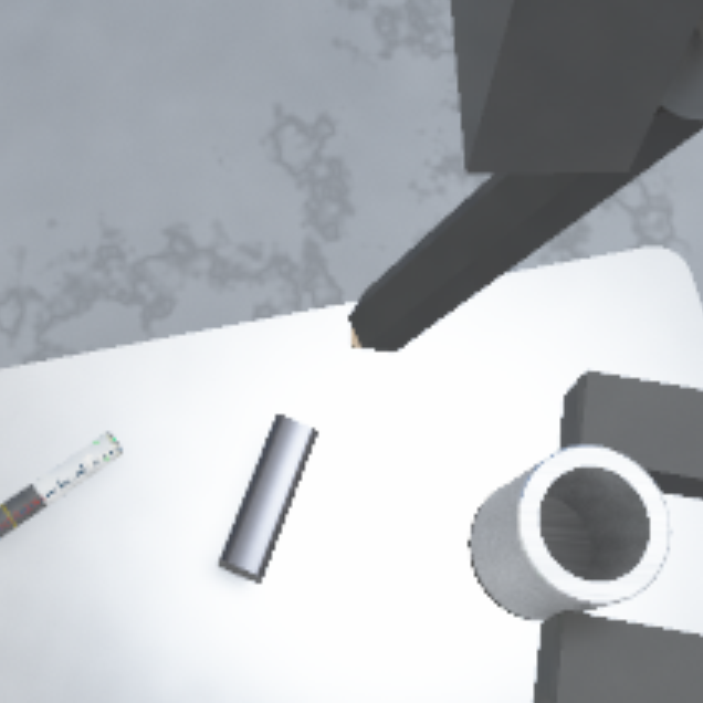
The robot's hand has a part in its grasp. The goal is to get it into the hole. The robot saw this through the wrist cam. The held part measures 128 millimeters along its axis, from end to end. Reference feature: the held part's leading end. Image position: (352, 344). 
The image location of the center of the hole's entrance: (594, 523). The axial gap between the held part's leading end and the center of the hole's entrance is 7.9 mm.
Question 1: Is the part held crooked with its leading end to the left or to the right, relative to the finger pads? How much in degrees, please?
Left, 10°
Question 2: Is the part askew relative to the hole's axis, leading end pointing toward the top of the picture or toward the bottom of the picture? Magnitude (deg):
Up, 1°
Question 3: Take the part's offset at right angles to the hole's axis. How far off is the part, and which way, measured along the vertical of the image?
23.4 mm toward the top
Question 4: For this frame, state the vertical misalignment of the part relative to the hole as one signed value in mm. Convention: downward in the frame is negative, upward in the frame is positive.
+23.4 mm
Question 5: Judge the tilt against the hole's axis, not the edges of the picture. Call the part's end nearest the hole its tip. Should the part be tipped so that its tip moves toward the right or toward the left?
Its tip should move toward the right.
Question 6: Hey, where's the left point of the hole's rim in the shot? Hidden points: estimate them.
(538, 522)
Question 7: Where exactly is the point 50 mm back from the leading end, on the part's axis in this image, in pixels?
(455, 260)
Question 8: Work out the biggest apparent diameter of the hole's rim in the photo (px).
120 px
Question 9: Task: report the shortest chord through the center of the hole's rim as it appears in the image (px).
107 px
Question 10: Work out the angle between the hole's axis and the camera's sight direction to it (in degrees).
17°
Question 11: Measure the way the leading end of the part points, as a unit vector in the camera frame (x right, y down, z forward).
[-0.16, 0.36, 0.92]
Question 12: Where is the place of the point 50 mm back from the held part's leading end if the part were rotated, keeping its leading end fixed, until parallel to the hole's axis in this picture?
(412, 252)
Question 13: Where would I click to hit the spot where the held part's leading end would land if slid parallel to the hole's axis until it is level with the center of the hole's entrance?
(344, 356)
